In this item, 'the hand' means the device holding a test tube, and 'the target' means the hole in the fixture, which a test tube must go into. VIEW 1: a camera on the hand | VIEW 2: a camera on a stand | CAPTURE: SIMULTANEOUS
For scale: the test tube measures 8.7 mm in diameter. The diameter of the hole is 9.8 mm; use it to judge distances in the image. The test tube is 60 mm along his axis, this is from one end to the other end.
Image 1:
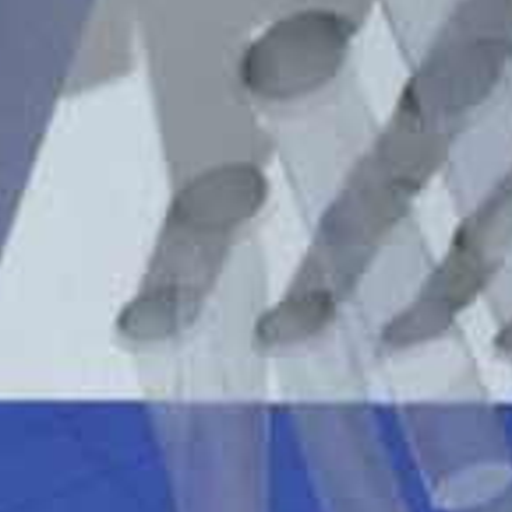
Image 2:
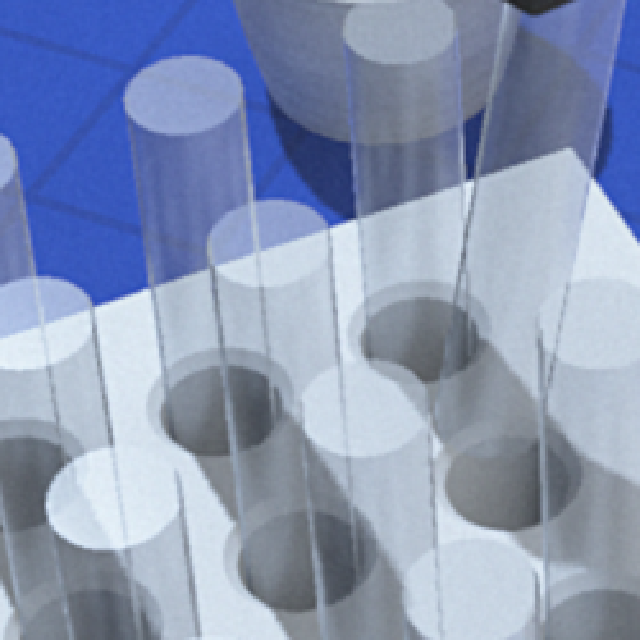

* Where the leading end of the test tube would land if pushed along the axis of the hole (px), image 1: (215, 228)
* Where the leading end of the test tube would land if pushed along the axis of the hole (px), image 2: (487, 450)
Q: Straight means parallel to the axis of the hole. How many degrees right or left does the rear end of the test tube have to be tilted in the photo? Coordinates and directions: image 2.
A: 10.5° left.
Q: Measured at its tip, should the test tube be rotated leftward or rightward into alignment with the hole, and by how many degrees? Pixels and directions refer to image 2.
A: Rightward, 10.5°
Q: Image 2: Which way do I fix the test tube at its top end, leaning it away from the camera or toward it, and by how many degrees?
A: Toward the camera, 11.9°
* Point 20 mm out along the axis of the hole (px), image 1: (282, 374)
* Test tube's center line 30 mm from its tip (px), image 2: (546, 101)
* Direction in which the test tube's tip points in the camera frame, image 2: [-0.18, 0.88, 0.43]
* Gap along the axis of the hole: 2 mm
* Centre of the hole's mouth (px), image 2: (506, 474)
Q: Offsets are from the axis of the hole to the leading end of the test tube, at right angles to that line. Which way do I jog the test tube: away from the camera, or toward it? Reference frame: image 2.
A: toward
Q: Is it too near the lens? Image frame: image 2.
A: No
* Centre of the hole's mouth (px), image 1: (224, 207)
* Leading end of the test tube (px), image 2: (487, 429)
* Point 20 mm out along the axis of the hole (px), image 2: (499, 293)
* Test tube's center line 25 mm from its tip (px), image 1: (222, 467)
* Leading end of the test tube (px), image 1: (222, 247)
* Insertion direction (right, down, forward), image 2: [-0.01, 0.78, 0.62]
